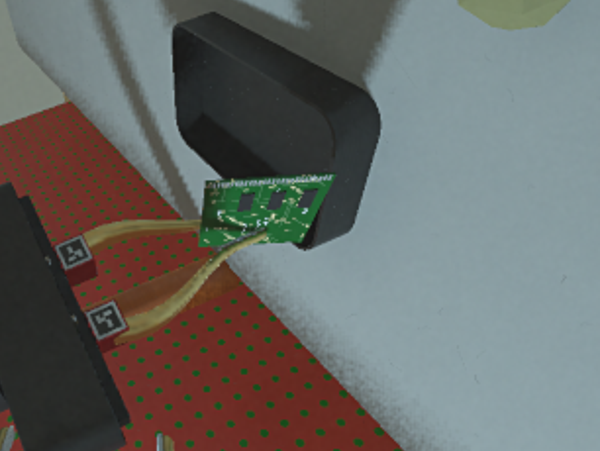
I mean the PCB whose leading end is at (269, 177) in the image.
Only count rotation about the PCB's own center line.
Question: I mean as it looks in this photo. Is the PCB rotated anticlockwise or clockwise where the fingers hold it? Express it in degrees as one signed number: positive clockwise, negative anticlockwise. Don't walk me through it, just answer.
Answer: 24.6
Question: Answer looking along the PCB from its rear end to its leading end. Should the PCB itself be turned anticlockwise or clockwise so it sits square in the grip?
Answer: Clockwise
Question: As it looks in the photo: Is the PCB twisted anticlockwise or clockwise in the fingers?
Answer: Clockwise
